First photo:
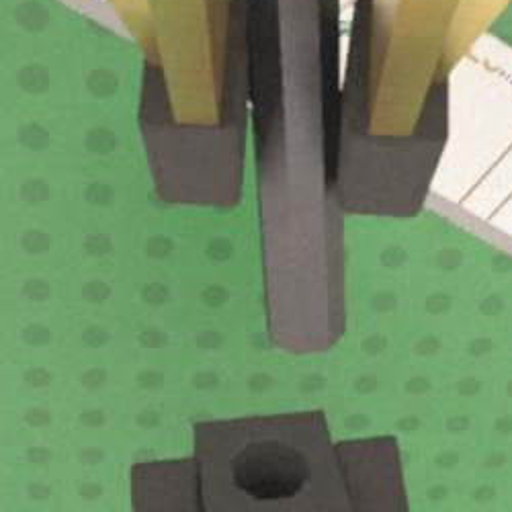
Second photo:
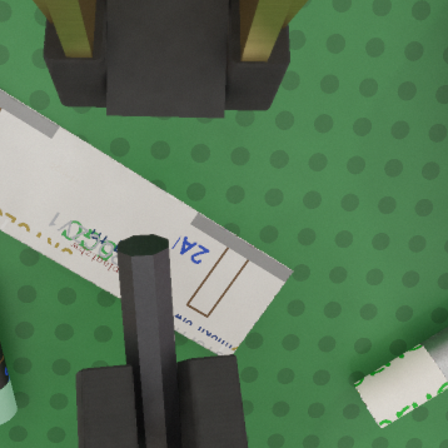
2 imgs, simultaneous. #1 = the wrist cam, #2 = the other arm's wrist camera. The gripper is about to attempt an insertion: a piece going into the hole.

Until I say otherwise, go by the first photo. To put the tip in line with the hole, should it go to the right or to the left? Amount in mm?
Left, 4 mm
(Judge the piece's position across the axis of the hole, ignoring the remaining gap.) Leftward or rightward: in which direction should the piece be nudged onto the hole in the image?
Leftward
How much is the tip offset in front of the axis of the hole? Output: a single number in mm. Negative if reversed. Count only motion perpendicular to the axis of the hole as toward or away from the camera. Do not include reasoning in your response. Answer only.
-1
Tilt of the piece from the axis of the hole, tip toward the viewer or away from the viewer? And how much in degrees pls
Toward, 2°
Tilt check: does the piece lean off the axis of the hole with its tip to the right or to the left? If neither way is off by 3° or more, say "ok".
Right
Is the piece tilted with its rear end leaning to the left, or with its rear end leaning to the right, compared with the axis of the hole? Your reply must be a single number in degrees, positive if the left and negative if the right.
+5
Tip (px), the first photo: [305, 328]
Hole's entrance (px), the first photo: [270, 466]
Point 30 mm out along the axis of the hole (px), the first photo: [278, 321]
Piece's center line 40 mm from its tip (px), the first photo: [293, 69]
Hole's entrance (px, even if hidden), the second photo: [165, 107]
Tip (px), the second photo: [143, 244]
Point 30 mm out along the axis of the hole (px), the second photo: [162, 252]
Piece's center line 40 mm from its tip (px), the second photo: [155, 417]
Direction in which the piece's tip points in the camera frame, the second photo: [-0.06, -0.97, -0.22]
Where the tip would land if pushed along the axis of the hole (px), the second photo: [145, 107]
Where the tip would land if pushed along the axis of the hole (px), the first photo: [295, 464]
